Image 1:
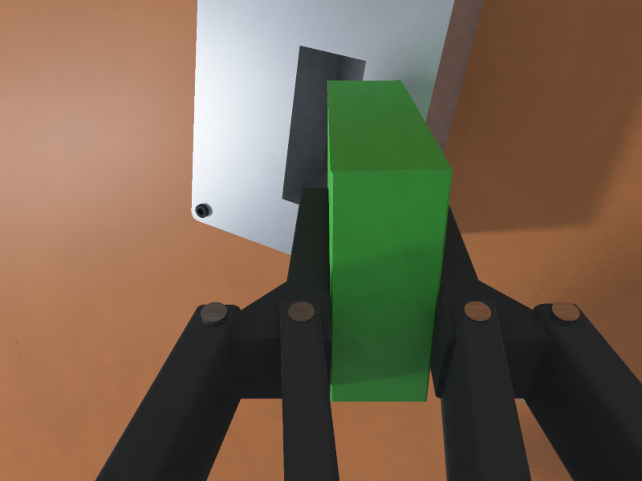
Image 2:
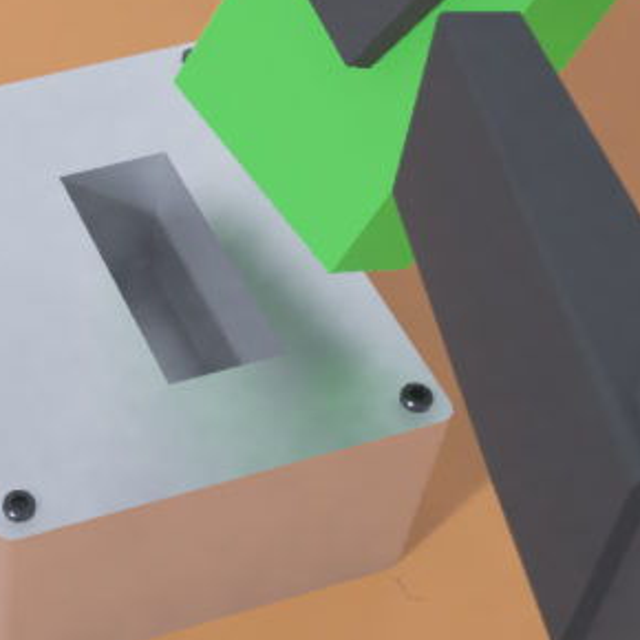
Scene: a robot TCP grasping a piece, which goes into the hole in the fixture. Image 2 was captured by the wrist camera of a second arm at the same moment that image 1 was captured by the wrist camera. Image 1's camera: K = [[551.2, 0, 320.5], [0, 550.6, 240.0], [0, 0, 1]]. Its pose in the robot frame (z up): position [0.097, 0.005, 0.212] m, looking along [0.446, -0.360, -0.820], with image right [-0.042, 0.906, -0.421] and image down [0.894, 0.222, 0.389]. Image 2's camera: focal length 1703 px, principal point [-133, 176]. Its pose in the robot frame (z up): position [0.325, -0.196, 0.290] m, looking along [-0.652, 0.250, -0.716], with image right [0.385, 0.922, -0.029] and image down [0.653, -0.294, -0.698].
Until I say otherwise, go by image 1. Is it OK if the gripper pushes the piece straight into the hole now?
Not yet. Tilt the piece's rear end 25° left and 3° up in the image, pivoting on its leading end. Roll it 9° clockwise, as seen from its rear end. Move the piece 21.3 mm left and 3.4 mm up in the image. Then guide it straight in.
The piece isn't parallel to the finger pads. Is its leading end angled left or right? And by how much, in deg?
0°
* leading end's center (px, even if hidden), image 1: [361, 168]
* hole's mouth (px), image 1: [320, 136]
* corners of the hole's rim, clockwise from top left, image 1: [299, 45], [366, 60], [338, 217], [281, 198]
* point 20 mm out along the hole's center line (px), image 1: [292, 151]
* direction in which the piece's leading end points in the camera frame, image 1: [0.00, -0.47, 0.88]
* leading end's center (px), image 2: [285, 173]
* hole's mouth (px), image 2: [167, 260]
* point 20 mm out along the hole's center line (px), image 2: [177, 187]
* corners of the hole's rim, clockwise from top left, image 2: [58, 176], [165, 151], [286, 353], [168, 384]
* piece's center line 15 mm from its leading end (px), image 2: [327, 111]
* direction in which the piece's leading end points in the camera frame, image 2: [-0.37, 0.74, 0.56]
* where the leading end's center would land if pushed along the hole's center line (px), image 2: [272, 235]
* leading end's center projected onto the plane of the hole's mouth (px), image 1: [380, 153]
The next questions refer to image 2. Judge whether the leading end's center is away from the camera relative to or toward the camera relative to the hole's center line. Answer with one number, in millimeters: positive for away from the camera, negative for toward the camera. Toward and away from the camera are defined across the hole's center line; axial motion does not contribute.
+11.4
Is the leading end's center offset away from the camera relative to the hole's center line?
yes
